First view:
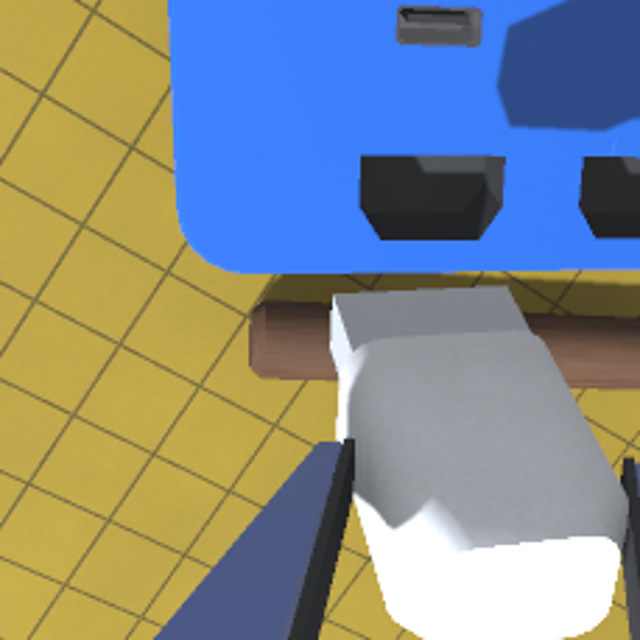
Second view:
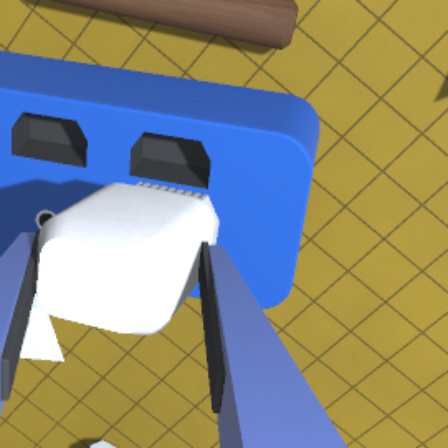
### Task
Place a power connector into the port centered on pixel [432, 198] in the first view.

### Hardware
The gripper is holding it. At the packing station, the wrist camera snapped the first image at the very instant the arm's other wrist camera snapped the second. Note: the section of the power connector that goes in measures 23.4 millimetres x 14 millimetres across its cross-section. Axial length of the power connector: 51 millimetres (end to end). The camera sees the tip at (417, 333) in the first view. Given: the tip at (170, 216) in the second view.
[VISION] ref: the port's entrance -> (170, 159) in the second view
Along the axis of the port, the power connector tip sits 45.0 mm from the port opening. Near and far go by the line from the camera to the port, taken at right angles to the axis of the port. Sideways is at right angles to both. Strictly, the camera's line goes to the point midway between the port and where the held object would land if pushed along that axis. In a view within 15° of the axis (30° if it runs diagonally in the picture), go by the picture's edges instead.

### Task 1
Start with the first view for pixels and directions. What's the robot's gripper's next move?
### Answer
Swing the power connector's tail end 12° nearer to the camera, pivoting on its tip. Shift the power connector 11.3 mm to the right. Then push it straight in.
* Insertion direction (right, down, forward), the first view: [-0.26, -0.42, 0.87]
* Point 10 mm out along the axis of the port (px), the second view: (162, 172)
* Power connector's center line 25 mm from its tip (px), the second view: (137, 245)
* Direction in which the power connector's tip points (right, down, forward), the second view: [0.28, -0.23, 0.93]
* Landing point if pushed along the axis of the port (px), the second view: (206, 148)
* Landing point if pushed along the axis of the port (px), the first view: (370, 229)

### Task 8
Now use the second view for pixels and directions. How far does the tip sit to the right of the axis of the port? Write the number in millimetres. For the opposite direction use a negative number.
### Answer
+7.3

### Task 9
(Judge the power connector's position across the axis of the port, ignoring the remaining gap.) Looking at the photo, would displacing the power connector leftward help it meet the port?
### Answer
Yes
